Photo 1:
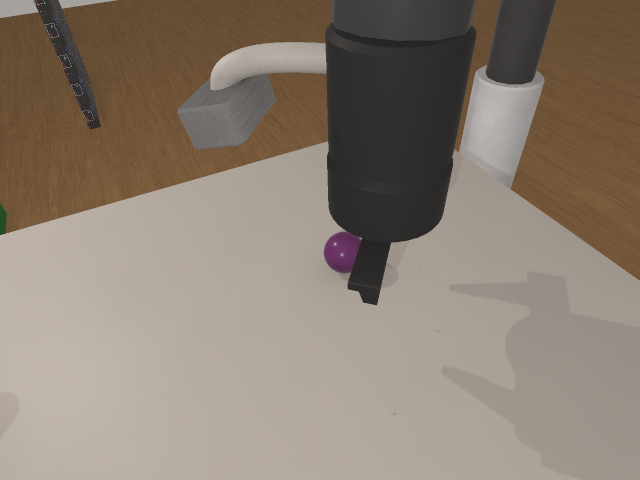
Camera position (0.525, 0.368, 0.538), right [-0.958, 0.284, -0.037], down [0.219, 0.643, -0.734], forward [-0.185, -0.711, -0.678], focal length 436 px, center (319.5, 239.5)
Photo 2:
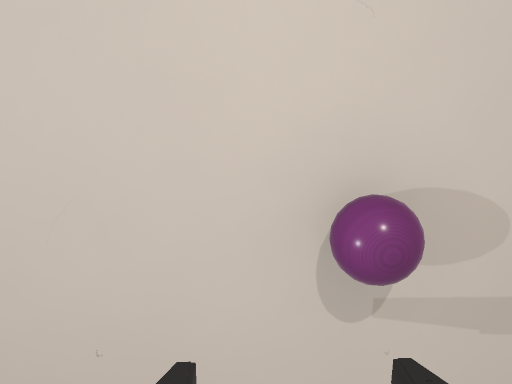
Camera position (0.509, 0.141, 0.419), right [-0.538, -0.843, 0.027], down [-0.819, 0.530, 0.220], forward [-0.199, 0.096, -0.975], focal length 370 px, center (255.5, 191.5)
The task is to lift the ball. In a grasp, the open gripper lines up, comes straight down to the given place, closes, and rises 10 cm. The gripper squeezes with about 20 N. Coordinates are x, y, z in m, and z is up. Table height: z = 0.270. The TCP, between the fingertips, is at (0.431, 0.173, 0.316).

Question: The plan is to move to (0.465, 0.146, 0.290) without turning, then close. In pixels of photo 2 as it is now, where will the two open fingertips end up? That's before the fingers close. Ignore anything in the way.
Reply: (214, 219) and (386, 218)

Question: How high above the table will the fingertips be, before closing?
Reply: 0.020 m

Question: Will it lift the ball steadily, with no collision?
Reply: No.

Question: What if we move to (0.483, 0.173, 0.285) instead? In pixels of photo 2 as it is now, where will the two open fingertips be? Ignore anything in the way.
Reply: (128, 214) and (295, 213)

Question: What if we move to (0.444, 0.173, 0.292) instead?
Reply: (184, 304) and (351, 302)

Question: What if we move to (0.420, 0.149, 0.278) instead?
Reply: (270, 303) and (418, 301)

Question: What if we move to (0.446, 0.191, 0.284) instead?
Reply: (148, 312) and (305, 310)

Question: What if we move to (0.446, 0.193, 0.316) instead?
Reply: (117, 371) and (315, 368)
